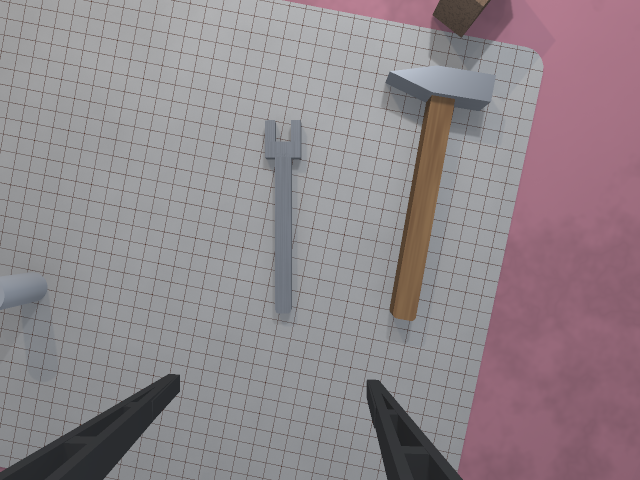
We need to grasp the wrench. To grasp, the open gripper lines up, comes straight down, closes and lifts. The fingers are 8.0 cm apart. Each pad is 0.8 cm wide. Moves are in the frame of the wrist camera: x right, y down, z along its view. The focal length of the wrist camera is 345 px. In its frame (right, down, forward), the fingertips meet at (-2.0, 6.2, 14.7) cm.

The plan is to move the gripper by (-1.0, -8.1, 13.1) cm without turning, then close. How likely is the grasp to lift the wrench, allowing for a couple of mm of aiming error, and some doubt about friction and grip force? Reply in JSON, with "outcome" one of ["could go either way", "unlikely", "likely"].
{"outcome": "could go either way"}

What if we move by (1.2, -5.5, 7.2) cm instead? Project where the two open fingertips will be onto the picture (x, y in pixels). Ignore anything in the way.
(244, 250) and (370, 253)

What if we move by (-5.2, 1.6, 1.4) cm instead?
(81, 403) and (250, 408)

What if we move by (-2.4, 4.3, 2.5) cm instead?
(151, 447) and (310, 452)

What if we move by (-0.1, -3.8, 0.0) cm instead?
(177, 295) and (364, 299)

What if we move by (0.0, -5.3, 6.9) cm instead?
(224, 253) and (351, 255)

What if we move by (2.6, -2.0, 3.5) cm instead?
(256, 319) and (407, 322)

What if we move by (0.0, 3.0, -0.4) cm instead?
(175, 458) and (367, 464)

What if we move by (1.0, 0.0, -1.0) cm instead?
(195, 393) and (395, 398)
